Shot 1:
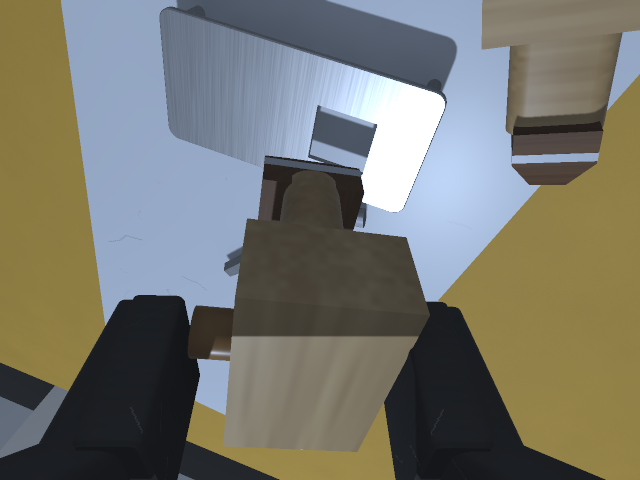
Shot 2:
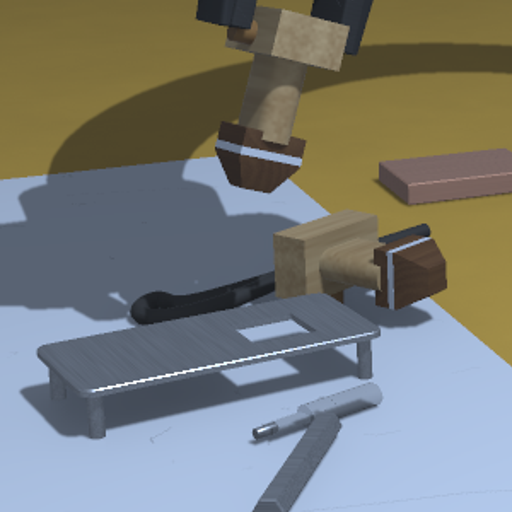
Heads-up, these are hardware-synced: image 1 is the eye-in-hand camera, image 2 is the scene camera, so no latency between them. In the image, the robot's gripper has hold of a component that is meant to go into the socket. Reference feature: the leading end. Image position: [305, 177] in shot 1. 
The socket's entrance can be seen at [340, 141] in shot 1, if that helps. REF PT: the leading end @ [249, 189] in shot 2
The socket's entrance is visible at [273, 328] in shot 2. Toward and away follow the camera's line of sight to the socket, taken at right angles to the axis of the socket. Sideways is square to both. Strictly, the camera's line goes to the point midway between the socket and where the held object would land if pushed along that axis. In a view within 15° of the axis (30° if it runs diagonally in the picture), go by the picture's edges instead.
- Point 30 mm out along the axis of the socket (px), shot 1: [315, 186]
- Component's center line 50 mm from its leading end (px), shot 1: [308, 328]
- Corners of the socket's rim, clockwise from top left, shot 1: [317, 104], [377, 124], [362, 175], [307, 157]
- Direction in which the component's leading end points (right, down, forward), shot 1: [-0.04, -0.65, 0.76]
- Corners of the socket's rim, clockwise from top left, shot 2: [229, 325], [291, 313], [317, 330], [254, 343]
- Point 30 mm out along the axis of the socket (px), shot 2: [268, 245]
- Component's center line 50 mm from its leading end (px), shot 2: [283, 48]
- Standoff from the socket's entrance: 46.5 mm
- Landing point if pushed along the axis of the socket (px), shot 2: [256, 316]
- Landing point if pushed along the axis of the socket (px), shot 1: [349, 105]

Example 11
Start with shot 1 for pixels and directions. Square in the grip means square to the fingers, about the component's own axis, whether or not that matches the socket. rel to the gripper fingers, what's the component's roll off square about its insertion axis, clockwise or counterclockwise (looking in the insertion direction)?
clockwise

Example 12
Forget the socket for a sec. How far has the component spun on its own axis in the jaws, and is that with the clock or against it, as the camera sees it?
7 degrees with the clock

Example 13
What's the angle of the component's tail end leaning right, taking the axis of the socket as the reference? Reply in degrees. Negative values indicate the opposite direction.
17

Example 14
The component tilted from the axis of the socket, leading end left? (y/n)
Yes

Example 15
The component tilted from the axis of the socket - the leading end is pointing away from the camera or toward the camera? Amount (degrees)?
Away, 11°

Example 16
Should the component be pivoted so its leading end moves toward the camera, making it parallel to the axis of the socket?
Yes

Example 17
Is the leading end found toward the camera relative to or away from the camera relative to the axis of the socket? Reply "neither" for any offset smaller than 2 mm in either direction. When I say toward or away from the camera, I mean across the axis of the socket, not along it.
Toward

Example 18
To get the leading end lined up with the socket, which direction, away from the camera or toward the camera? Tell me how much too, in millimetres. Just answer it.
Away, 14.2 mm

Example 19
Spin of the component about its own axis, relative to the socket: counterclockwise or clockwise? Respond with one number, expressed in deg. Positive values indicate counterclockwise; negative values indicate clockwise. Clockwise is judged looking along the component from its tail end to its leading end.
0
